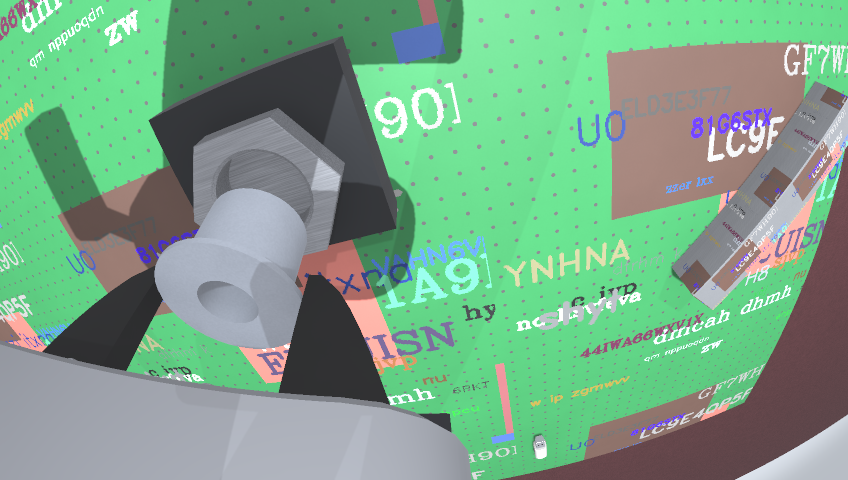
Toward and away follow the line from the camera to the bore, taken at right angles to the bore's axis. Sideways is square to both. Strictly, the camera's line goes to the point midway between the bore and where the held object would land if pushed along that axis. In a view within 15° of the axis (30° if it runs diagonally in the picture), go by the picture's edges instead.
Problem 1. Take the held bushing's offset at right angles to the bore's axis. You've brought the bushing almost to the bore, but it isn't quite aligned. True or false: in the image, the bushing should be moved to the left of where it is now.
True
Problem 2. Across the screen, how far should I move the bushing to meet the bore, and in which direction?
4.4 mm to the left
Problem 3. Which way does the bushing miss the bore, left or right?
right
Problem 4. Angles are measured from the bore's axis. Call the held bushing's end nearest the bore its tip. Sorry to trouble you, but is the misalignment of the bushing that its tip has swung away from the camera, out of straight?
No
